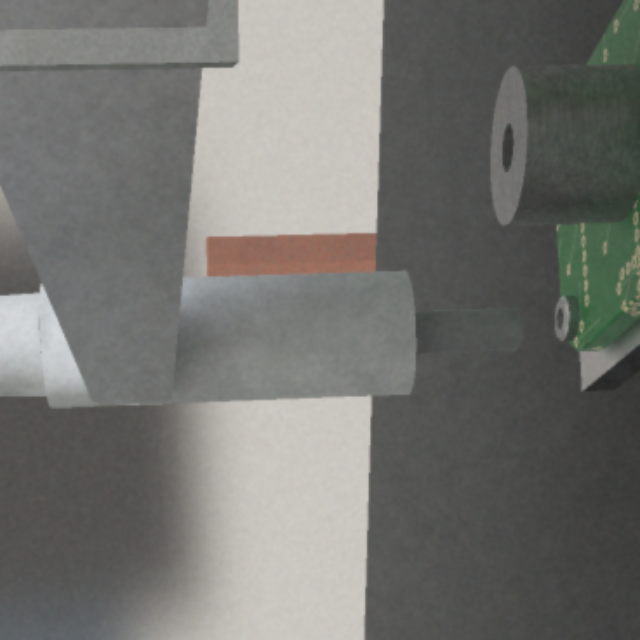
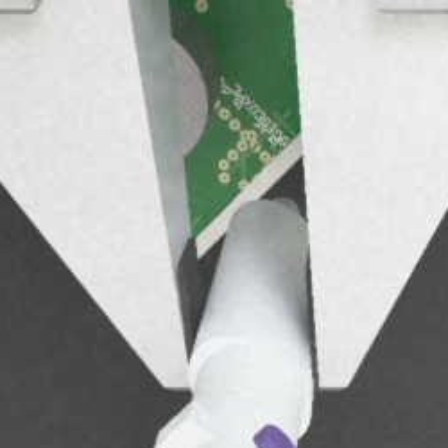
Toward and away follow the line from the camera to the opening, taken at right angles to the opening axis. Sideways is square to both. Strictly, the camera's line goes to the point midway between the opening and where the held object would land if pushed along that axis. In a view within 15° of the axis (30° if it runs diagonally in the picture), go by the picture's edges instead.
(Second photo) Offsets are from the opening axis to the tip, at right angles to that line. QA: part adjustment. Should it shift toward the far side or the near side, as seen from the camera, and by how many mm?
Near side, 4.5 mm
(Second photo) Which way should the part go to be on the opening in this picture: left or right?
left
